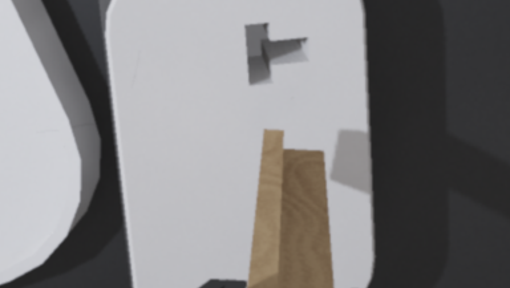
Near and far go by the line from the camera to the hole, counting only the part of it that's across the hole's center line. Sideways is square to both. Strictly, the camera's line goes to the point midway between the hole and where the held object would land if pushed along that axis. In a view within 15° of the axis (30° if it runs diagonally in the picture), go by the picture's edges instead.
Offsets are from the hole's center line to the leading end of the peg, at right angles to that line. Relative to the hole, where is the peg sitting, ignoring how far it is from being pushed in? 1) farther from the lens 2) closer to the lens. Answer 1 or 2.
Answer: 1
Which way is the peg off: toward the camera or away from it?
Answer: Away from the camera, 13 mm.
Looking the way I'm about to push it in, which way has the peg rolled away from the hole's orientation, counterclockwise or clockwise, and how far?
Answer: Clockwise, 6°.
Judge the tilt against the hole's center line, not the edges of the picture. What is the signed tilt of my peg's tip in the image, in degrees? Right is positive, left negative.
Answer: 10°
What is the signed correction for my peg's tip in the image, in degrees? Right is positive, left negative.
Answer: -10°
